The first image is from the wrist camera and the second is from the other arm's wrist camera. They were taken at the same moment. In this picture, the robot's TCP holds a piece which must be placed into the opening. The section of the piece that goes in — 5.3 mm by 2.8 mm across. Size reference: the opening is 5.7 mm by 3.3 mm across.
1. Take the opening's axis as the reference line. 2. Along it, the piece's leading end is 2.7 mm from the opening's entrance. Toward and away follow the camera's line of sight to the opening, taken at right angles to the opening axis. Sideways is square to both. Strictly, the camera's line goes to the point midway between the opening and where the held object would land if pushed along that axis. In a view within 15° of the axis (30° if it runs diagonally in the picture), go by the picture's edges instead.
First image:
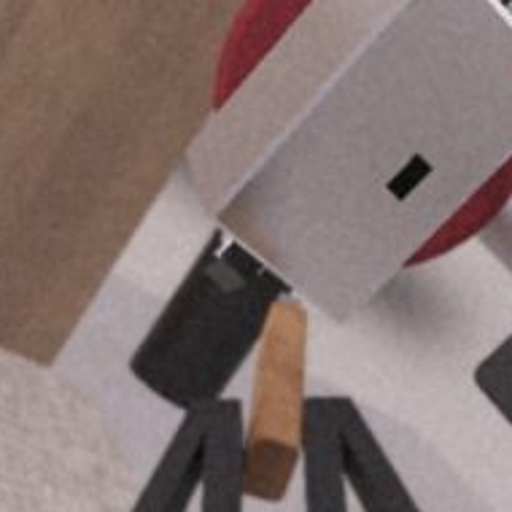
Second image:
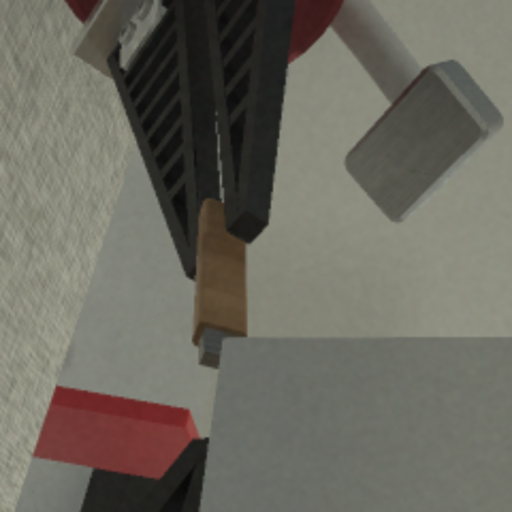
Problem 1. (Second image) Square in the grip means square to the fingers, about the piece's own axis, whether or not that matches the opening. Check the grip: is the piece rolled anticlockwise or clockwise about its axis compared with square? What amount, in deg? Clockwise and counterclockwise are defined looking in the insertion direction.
18.4° clockwise
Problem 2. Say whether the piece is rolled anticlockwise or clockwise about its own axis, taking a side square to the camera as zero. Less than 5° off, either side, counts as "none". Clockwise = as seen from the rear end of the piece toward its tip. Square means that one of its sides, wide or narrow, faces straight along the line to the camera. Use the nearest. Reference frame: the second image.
Anticlockwise
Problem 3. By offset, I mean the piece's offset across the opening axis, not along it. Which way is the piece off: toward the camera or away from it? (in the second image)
Away from the camera, 3.8 mm.
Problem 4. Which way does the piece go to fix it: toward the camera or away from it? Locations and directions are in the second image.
Toward the camera, 3.8 mm.
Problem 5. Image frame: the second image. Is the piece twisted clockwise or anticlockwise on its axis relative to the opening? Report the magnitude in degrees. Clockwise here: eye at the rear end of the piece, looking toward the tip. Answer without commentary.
25.7° anticlockwise
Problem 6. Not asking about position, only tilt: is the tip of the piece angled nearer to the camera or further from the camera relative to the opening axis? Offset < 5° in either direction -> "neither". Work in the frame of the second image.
Nearer
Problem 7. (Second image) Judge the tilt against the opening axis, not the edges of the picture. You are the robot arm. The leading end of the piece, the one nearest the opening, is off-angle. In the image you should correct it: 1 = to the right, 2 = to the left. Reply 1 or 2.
2
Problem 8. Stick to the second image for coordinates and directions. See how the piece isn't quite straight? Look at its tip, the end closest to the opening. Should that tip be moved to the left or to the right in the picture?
Left
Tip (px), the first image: [285, 312]
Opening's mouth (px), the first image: [409, 177]
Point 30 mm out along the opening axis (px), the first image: [488, 273]
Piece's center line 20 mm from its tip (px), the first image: [277, 384]
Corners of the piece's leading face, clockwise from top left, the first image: [280, 291], [301, 298], [289, 332], [268, 326]
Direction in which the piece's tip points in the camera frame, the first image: [0.08, -0.52, 0.85]
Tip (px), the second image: [219, 362]
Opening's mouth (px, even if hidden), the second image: [385, 374]
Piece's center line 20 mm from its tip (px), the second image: [221, 278]
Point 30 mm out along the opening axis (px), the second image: [385, 222]
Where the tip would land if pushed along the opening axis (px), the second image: [217, 377]
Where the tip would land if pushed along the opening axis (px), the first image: [281, 303]
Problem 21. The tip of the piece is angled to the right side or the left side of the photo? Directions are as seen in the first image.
It is angled to the right side.
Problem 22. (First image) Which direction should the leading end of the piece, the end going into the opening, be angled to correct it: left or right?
left
